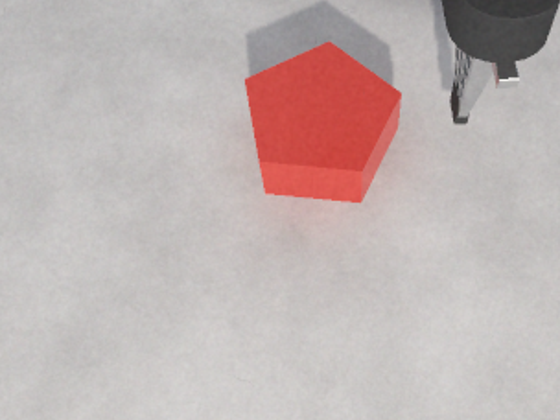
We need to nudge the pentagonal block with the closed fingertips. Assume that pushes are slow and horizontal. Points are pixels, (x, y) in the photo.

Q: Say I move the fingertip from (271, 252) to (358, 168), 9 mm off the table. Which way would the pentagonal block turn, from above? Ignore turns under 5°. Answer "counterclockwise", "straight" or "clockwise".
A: counterclockwise
